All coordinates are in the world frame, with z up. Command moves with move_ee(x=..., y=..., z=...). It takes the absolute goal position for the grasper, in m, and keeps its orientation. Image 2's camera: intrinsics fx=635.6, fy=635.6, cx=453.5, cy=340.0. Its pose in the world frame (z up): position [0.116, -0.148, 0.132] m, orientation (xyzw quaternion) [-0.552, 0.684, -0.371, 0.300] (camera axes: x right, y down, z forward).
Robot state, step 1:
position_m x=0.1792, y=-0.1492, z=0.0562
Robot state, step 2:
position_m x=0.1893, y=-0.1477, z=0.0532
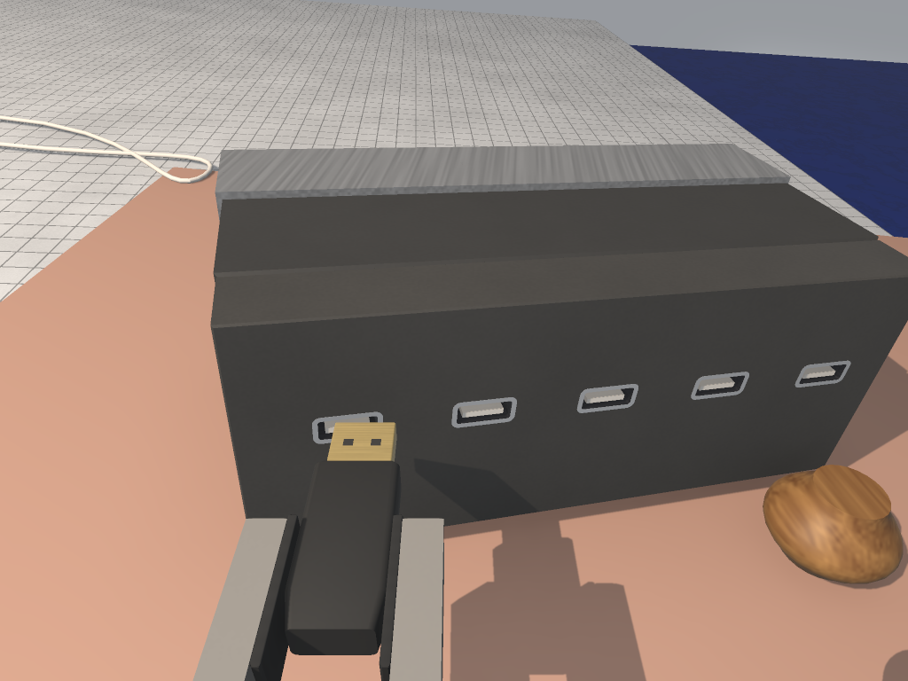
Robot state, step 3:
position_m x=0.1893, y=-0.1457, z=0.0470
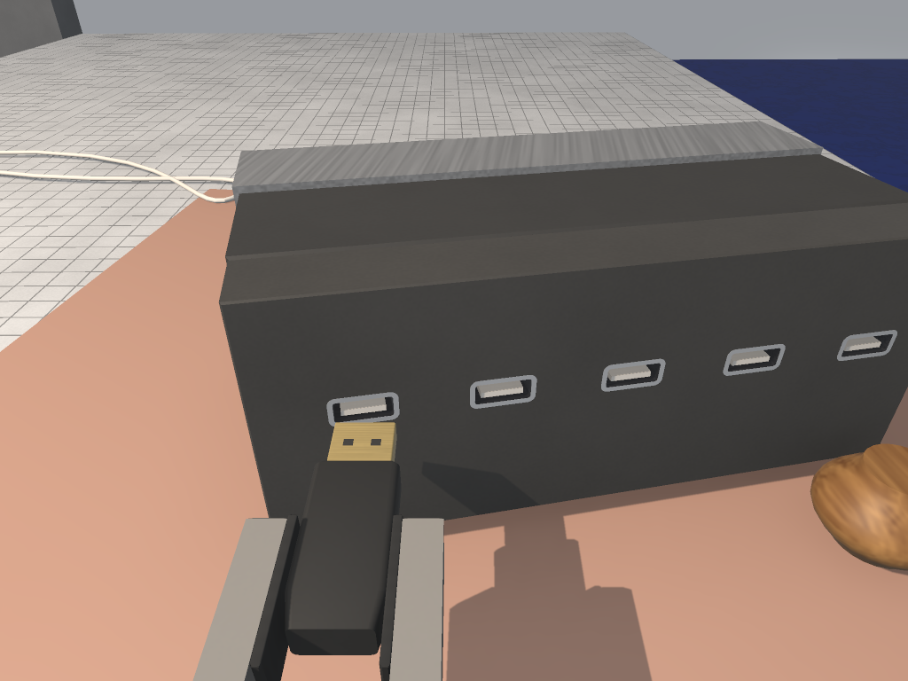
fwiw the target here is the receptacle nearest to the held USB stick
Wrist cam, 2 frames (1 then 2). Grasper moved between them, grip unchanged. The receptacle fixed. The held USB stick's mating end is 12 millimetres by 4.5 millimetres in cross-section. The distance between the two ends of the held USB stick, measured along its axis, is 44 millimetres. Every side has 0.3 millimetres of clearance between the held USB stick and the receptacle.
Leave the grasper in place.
move_ee(x=0.1893, y=-0.1457, z=0.0470)
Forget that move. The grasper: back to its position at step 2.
move_ee(x=0.1893, y=-0.1477, z=0.0532)
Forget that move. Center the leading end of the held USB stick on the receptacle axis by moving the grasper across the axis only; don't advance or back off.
move_ee(x=0.1893, y=-0.1457, z=0.0461)
